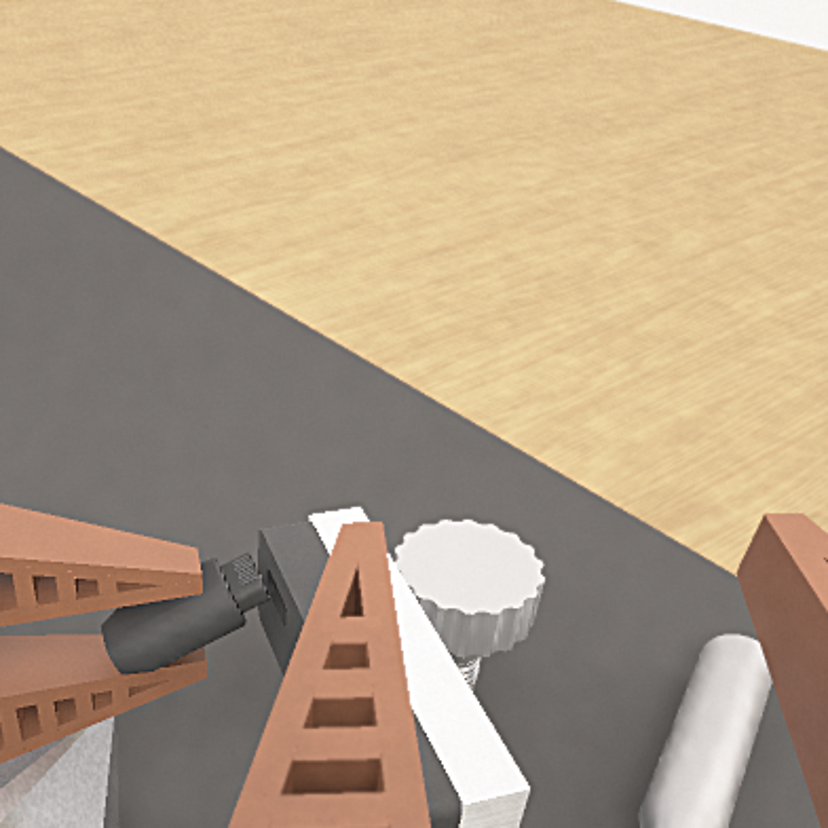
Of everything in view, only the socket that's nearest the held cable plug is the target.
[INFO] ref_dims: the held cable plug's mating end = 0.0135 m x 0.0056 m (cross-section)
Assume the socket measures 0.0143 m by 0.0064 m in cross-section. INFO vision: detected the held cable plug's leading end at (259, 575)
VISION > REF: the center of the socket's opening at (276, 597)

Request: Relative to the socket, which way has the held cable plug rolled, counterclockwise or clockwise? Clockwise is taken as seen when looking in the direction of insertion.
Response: counterclockwise
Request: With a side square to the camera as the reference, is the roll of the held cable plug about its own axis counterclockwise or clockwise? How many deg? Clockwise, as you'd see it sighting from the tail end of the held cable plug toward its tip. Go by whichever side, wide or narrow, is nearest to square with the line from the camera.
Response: 36° clockwise
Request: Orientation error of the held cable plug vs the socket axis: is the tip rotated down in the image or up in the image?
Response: up
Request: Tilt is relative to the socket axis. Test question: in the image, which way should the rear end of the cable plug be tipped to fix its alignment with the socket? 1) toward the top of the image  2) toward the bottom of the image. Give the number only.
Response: 1
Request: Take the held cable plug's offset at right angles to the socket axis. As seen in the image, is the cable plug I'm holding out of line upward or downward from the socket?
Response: upward
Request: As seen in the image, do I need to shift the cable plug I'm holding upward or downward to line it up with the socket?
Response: downward
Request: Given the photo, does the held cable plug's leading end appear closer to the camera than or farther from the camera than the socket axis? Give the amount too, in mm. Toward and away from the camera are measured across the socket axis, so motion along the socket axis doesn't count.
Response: 0.7 mm closer
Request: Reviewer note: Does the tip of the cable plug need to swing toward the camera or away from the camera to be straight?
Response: The tip needs to swing 14° away from the camera.
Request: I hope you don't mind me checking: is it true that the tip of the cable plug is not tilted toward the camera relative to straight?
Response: No
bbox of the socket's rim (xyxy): [266, 568, 286, 625]
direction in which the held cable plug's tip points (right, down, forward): [0.89, -0.45, -0.01]
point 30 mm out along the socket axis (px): (133, 622)
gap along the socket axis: 2.8 mm
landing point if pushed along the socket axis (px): (272, 572)
